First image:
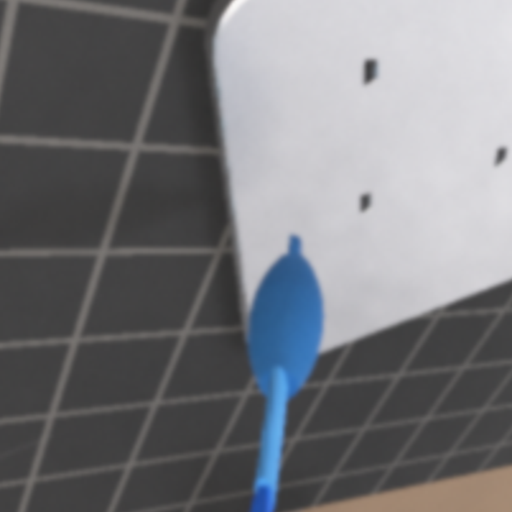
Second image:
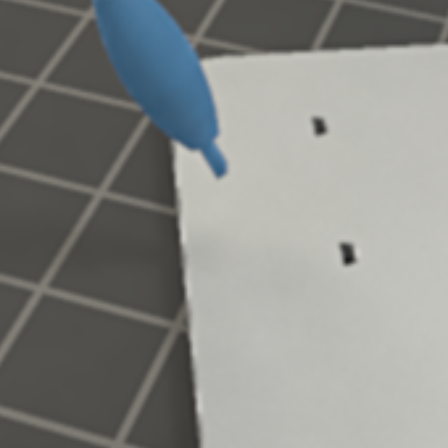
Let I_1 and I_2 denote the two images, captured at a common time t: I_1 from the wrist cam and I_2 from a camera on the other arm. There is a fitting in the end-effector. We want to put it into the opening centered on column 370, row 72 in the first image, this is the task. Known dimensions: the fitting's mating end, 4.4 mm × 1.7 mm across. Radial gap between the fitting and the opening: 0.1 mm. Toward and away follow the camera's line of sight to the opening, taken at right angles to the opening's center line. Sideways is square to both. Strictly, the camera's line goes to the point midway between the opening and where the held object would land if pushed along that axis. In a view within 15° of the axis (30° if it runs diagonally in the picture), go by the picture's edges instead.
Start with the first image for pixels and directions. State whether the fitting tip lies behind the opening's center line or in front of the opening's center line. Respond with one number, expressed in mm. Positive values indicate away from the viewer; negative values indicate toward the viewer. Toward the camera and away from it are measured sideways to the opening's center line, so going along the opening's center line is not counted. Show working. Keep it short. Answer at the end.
The first image: leading end at (296, 245), opening at (370, 72)
The second image: leading end at (222, 170), opening at (320, 125)
Let g be the gap along the axis, d the offset away from the first image's camera, and s the offset to the right in the first image
s ≈ -23.7 mm
In the first image it looks 13.2 mm out along the axis: 0.73 g + 0.68 d + 0.07 s = 13.2
In the second image it looks -7.2 mm out along the axis: 0.75 g - 0.54 d + 0.37 s = -7.2
Solving: g = 10.1 mm, d = 11.1 mm
Answer: 11.1

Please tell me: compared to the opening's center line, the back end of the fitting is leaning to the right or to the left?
left

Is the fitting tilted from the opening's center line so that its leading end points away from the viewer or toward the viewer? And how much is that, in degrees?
away, 25 degrees

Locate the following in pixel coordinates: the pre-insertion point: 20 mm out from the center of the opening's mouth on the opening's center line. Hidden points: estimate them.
(435, 161)

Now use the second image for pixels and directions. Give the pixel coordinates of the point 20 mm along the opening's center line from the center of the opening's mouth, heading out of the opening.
(326, 25)

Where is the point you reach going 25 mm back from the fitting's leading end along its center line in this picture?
(134, 27)

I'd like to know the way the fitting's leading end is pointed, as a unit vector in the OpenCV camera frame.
[0.45, 0.79, 0.41]

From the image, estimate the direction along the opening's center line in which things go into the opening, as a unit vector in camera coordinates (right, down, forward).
[-0.03, 0.78, 0.63]

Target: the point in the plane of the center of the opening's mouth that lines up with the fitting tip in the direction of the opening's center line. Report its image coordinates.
(222, 220)

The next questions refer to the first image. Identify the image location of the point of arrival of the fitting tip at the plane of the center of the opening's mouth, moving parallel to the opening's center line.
(270, 201)

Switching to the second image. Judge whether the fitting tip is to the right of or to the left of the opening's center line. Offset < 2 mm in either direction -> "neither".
left

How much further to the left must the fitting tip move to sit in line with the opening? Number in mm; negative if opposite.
-14.3
